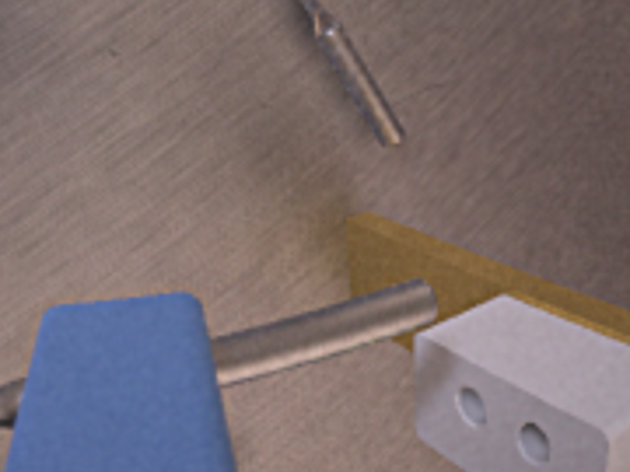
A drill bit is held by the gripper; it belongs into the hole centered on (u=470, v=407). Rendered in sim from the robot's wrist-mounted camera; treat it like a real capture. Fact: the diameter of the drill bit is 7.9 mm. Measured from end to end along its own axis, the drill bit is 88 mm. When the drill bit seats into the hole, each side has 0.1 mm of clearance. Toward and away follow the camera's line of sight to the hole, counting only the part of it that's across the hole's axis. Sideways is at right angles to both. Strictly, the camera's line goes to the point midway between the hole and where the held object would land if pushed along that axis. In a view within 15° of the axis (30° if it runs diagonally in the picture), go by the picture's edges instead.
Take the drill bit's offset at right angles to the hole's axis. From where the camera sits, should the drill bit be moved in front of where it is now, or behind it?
behind
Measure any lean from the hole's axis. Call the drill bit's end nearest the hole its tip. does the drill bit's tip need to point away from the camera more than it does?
yes
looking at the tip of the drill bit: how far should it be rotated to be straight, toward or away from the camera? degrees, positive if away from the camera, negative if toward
+6.8°
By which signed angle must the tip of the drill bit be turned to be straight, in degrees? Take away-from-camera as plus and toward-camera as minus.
+6.8°
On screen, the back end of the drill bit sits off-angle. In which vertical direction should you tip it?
Down
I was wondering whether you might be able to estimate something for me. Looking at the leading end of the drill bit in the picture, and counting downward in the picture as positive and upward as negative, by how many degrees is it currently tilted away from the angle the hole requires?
+3.9°
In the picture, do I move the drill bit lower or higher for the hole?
Move it lower in the picture.
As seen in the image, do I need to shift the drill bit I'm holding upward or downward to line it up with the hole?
downward
